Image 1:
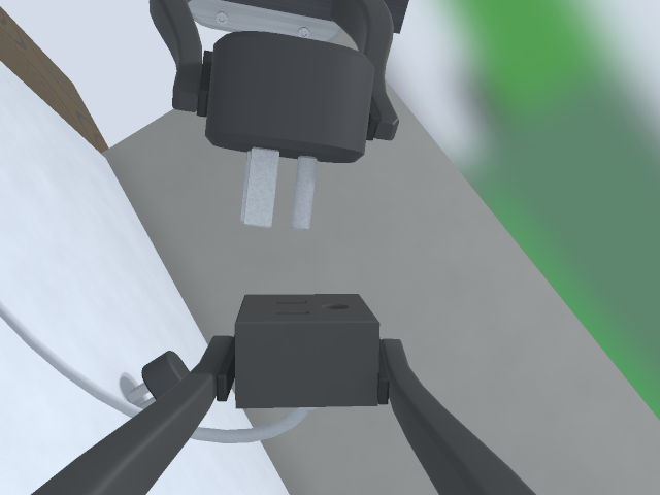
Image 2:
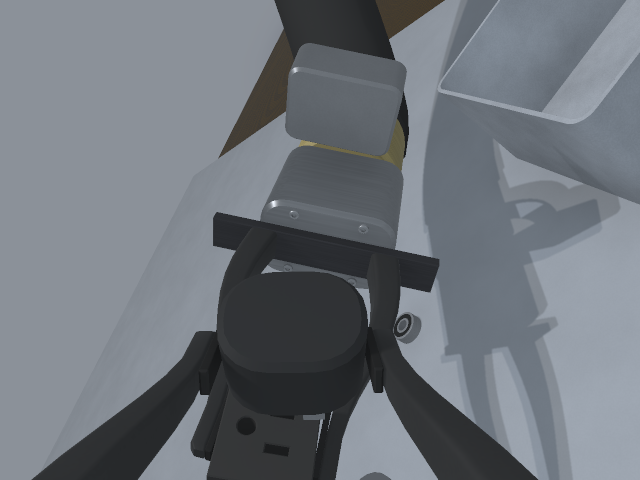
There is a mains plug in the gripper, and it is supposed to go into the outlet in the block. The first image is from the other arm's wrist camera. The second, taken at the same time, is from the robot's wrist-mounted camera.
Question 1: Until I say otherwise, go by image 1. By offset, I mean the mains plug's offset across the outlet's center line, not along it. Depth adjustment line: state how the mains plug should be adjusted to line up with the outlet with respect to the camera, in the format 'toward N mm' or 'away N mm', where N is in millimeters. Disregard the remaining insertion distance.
away 1 mm
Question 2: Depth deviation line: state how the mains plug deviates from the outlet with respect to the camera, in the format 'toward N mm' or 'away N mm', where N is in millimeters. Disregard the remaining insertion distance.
toward 1 mm
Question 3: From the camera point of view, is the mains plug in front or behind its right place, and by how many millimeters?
In front, 1 mm
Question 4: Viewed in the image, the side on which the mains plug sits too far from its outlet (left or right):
Left
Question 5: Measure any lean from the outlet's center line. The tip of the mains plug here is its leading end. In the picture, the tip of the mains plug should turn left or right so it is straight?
right
